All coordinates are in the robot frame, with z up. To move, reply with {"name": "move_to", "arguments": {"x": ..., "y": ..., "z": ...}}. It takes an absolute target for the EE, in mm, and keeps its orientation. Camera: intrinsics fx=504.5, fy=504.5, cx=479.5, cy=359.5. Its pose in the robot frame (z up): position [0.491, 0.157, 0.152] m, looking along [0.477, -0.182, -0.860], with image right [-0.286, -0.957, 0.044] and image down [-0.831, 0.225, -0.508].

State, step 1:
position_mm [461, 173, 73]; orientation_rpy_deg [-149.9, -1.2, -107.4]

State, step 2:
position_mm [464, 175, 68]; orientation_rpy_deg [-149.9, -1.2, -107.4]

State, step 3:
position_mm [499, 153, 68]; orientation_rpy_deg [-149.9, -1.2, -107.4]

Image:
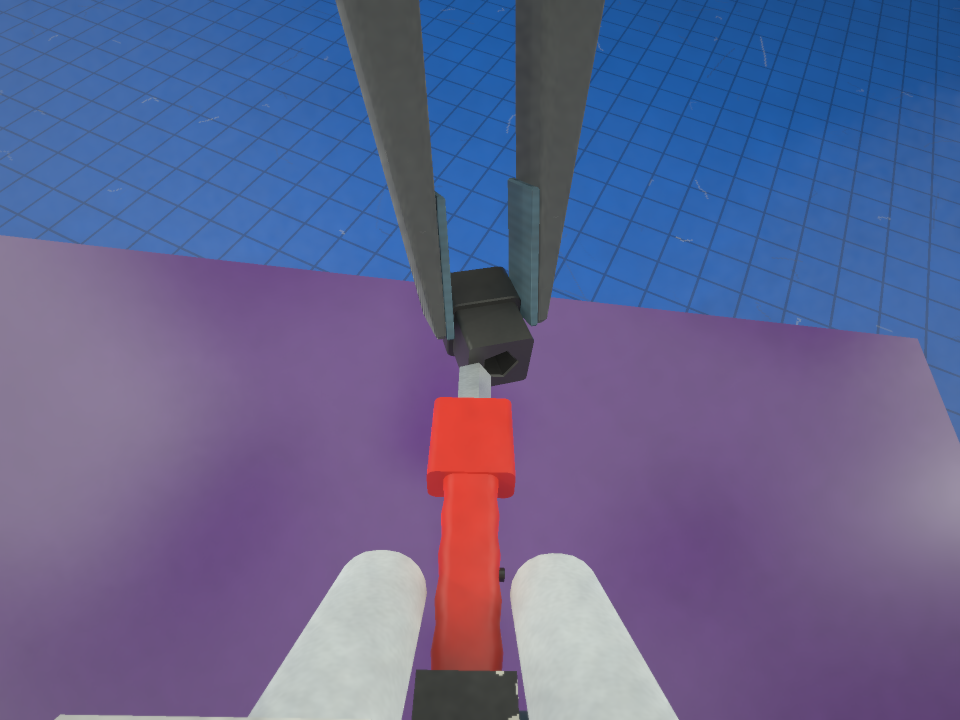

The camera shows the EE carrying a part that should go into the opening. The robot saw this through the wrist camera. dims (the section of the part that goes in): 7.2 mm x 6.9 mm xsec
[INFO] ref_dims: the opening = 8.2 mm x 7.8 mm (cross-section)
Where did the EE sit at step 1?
[461, 173, 73]

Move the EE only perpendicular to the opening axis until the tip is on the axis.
{"name": "move_to", "arguments": {"x": 499, "y": 147, "z": 67}}
